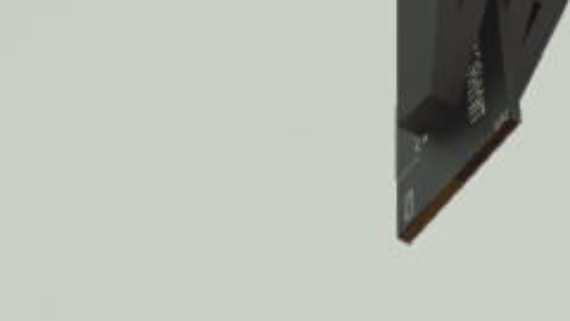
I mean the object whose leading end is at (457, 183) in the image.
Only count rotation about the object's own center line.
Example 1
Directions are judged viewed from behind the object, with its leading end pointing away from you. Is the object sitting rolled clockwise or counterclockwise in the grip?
Counterclockwise
